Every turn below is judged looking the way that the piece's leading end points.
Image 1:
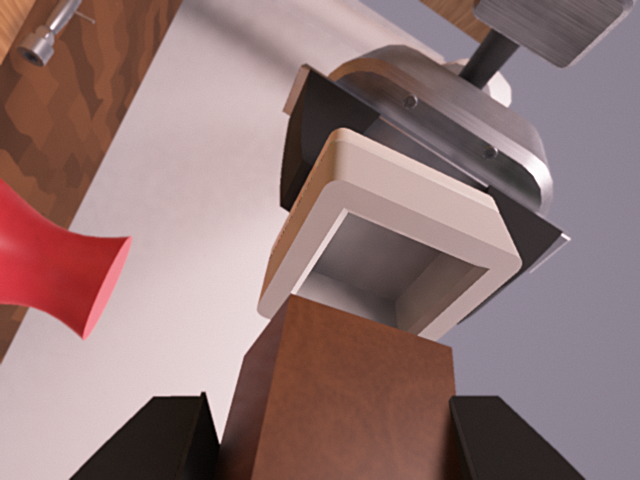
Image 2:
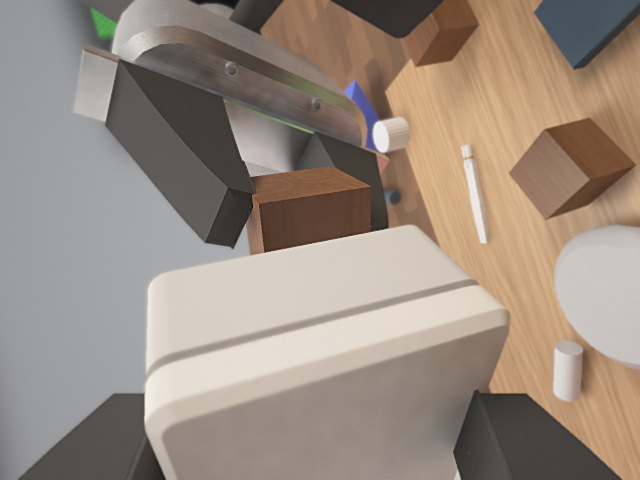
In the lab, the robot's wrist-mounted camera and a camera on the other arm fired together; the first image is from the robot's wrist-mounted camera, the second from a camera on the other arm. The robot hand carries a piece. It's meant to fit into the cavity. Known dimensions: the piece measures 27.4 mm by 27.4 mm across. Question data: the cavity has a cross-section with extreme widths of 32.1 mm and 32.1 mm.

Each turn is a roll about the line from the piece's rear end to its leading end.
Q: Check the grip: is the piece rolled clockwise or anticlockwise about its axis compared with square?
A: clockwise

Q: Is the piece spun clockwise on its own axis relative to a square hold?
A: yes
